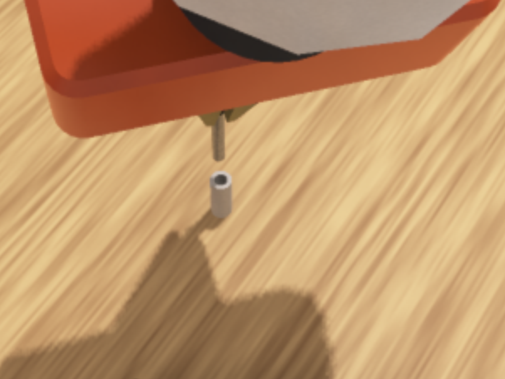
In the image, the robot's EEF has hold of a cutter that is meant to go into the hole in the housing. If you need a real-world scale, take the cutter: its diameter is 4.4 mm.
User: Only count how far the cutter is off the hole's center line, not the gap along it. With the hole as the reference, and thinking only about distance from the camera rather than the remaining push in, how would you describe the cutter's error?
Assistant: Further from the camera than the target
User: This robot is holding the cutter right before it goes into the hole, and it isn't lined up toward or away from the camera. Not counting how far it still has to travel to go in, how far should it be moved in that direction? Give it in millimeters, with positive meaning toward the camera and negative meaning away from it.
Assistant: +2 mm
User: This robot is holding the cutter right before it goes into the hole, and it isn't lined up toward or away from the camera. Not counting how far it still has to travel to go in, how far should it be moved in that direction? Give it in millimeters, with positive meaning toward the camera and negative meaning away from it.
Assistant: +2 mm
